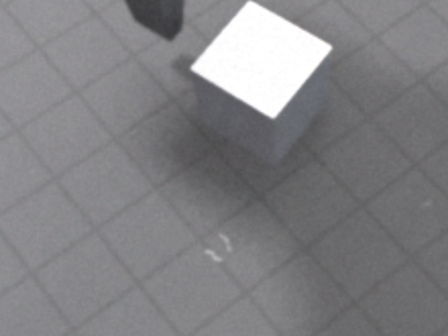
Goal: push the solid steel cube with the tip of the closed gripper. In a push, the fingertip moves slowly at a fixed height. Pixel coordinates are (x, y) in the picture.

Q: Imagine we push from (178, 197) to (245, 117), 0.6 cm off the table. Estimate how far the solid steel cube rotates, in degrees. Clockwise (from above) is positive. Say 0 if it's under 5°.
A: 0
